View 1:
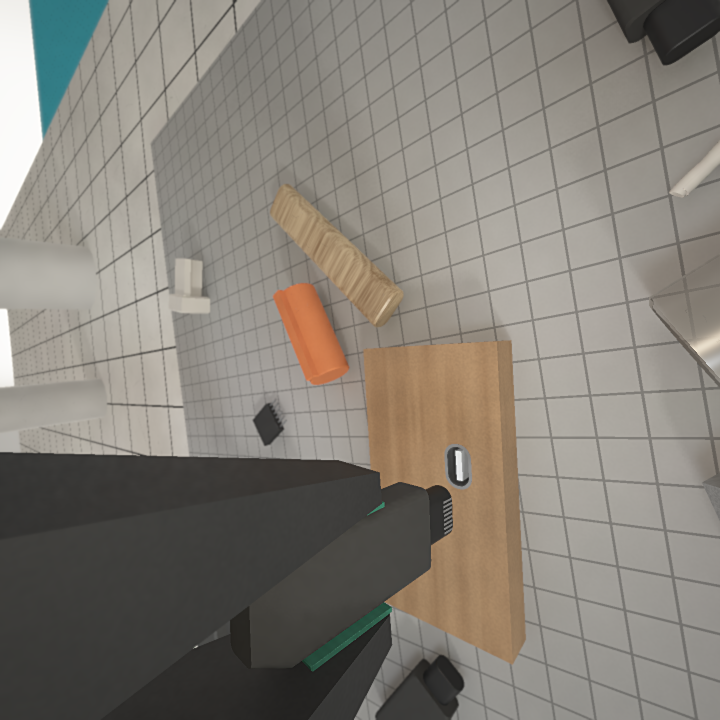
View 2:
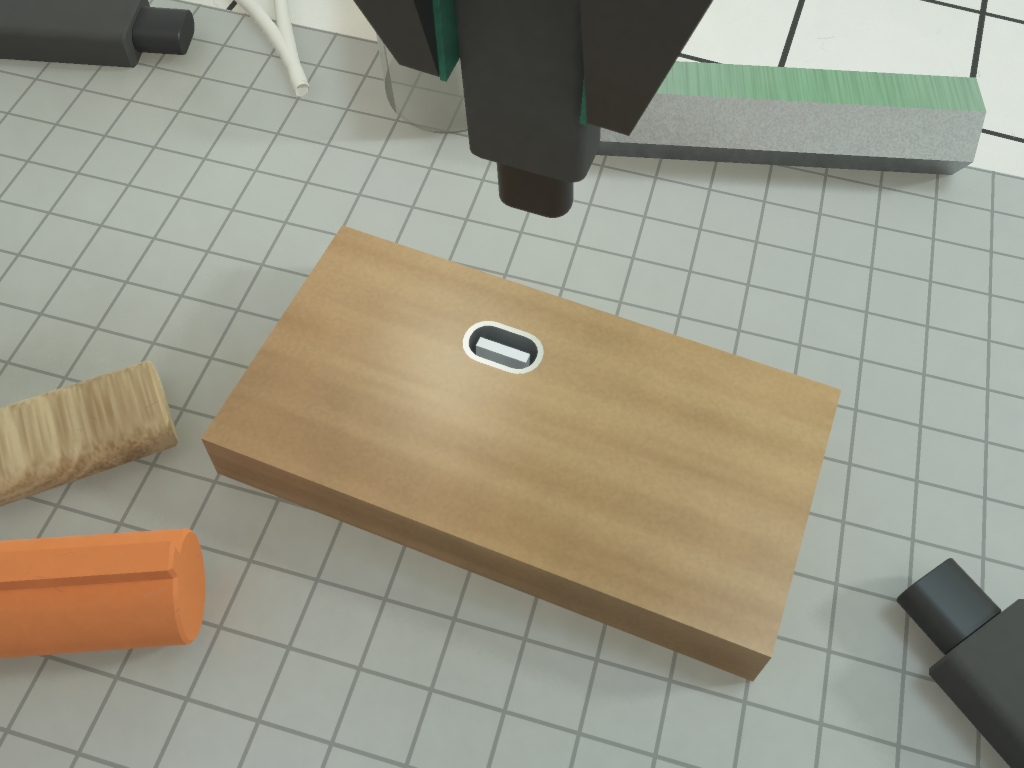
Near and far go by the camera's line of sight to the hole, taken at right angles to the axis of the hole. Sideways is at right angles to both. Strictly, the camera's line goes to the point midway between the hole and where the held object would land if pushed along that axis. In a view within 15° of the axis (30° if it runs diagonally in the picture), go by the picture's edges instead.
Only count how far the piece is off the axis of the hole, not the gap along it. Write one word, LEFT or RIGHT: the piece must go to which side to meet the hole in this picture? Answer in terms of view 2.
LEFT
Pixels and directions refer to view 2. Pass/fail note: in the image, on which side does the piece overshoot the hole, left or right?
Right
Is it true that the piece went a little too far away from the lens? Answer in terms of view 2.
Yes
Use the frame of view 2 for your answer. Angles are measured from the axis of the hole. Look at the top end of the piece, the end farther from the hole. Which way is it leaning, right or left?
Left
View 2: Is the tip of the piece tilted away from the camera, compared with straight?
Yes
